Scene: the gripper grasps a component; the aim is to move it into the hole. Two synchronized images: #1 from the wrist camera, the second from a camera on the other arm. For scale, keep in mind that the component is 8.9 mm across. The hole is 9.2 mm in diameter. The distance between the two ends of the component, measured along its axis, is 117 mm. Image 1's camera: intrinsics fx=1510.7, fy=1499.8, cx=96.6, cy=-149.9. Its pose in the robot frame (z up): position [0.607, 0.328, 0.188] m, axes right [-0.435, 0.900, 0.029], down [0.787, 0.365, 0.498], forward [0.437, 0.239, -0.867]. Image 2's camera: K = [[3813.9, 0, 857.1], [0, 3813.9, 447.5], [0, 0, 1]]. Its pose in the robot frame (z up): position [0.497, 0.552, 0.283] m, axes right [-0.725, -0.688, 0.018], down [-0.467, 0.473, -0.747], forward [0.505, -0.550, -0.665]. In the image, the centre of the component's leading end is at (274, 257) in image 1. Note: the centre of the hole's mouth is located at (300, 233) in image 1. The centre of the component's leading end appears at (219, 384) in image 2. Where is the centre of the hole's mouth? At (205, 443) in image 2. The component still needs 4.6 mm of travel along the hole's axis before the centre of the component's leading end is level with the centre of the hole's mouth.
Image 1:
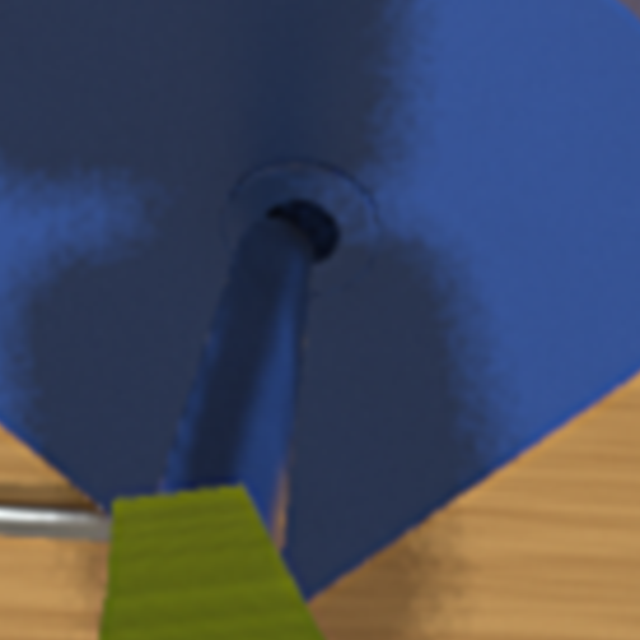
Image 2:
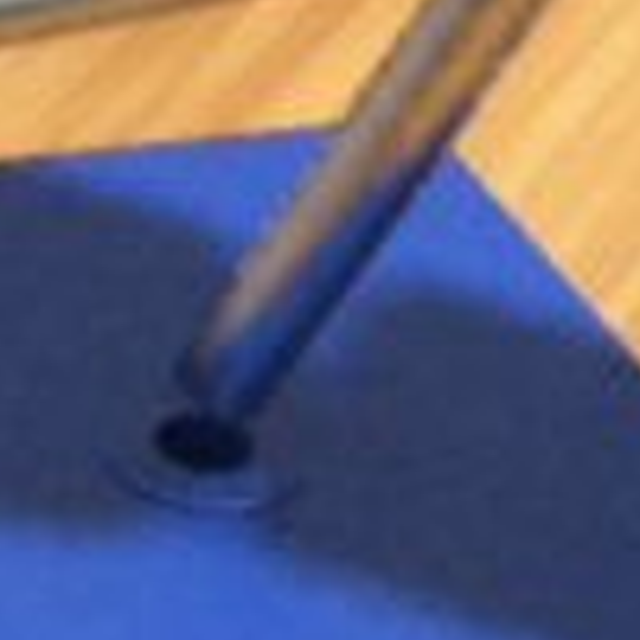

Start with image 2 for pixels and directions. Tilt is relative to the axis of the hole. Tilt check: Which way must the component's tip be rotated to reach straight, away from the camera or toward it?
The tip must be rotated 6° toward the camera.
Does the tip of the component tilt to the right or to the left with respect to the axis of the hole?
left
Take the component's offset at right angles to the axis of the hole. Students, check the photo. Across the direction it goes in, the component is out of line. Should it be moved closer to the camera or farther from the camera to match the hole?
Closer
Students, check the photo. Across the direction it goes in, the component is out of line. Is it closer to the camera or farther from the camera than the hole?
Farther
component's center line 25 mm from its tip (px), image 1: (259, 324)
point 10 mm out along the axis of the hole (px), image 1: (296, 286)
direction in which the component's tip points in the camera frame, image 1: [0.17, 0.01, 0.99]
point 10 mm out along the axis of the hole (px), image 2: (220, 349)
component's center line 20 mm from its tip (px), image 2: (327, 229)
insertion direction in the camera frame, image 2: [-0.23, 0.81, 0.54]
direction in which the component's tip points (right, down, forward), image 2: [-0.55, 0.65, 0.53]
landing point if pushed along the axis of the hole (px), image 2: (212, 426)
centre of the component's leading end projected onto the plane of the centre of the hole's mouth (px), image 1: (276, 234)
